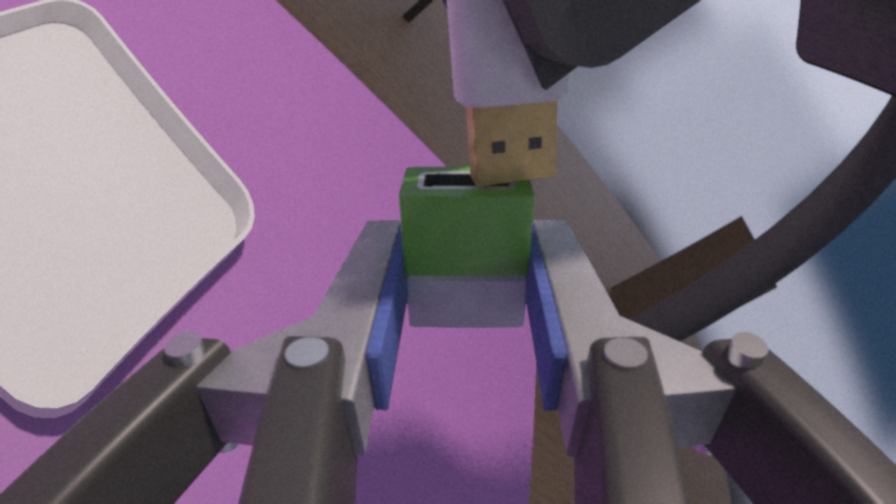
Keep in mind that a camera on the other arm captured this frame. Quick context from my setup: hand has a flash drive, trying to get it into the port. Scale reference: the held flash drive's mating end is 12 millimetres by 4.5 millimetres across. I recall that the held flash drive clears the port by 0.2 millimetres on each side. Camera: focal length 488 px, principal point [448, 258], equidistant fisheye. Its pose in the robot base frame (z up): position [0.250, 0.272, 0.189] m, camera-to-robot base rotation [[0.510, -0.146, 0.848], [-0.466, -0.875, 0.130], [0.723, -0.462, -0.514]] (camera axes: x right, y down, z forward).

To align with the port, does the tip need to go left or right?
Left

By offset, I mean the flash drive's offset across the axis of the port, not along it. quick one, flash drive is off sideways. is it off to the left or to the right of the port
to the right

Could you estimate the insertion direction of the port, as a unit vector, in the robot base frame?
[0.34, -0.68, -0.65]

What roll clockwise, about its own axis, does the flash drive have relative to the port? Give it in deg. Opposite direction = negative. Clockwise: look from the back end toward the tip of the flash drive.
-12

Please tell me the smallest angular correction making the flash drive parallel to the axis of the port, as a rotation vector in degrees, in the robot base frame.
[2, 3, -2]

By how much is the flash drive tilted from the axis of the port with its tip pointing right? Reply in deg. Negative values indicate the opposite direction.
3

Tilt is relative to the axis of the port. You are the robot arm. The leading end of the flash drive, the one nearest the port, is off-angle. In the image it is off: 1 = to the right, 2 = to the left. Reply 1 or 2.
1

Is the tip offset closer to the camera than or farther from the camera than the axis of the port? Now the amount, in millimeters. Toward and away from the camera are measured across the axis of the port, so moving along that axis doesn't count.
Farther, 0.6 mm

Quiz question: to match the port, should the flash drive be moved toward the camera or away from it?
Toward it

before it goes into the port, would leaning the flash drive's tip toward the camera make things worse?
no
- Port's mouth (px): [466, 180]
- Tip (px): [513, 176]
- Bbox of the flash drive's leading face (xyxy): [469, 165, 556, 188]
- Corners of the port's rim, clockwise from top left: [425, 174], [507, 173], [510, 186], [422, 187]
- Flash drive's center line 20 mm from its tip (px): [509, 39]
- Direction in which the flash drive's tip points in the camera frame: [0.07, 0.83, 0.55]
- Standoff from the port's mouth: 0.5 mm
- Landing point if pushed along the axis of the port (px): [512, 179]
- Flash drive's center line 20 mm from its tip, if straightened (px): [516, 39]
